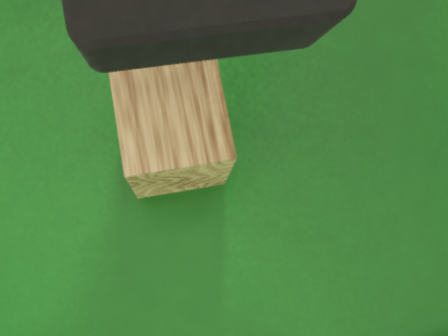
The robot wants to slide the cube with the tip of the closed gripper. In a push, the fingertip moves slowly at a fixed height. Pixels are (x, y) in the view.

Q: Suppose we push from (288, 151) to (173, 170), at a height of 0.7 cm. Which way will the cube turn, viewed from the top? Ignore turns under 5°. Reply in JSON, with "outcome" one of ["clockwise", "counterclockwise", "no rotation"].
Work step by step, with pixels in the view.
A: In the view, it goes mostly left.
The center of mass is at (172, 134). Projected to the push's height, it's at (173, 145).
The push's line passes below the center of mass.
Pushing left, below the center of mass, turns it clockwise.
Answer: {"outcome": "clockwise"}
